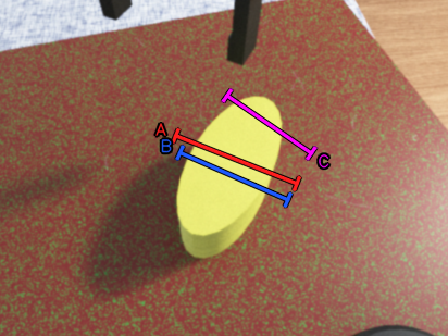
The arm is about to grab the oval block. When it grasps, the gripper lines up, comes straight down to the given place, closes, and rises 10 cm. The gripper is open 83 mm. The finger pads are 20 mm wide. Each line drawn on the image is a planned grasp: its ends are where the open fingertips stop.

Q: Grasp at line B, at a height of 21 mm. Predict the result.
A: It's held firmly, and lifts cleanly.
